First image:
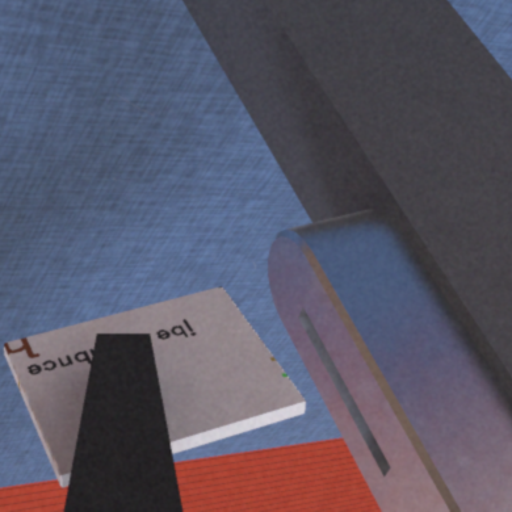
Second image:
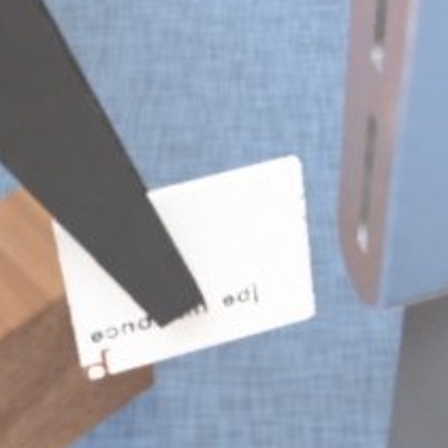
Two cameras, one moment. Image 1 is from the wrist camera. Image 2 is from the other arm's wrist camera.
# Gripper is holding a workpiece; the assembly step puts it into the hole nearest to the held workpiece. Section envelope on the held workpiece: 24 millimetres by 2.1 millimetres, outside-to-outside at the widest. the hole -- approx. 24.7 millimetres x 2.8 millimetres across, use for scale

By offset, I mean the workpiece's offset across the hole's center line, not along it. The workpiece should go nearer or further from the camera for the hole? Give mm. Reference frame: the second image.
Nearer, 7 mm.

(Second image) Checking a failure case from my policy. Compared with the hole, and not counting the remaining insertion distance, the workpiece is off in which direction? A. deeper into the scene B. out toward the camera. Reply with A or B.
A

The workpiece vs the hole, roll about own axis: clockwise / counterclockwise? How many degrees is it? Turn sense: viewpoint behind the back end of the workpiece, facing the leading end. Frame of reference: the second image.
17 degrees counterclockwise

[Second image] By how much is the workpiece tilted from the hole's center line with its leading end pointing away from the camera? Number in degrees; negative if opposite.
+1
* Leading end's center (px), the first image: x=261, y=345
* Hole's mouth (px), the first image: x=341, y=388
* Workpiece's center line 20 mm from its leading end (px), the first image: x=120, y=385
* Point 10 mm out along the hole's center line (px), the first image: x=273, y=408
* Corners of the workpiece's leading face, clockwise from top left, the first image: x=222, y=286, x=306, y=400, x=305, y=413, x=222, y=297
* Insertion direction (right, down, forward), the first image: [0.93, -0.20, 0.29]
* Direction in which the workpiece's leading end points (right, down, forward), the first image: [0.93, -0.21, 0.29]
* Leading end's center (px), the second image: x=305, y=238
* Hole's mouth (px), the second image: x=366, y=184
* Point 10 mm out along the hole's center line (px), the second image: x=294, y=203
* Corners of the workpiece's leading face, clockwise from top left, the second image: x=295, y=156, x=300, y=163, x=314, y=315, x=309, y=307
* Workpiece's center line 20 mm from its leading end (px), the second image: x=160, y=276
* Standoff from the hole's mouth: 8 mm
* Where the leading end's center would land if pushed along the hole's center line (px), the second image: x=360, y=223
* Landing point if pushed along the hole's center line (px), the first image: x=314, y=331

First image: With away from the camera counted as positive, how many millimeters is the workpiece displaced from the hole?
3 mm

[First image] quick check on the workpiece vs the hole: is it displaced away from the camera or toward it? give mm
away from the camera, 3 mm
